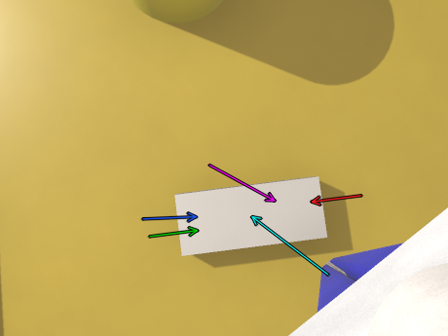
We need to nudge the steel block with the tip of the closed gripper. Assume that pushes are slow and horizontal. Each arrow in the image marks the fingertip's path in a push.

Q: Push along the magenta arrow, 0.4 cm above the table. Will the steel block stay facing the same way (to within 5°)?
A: No.
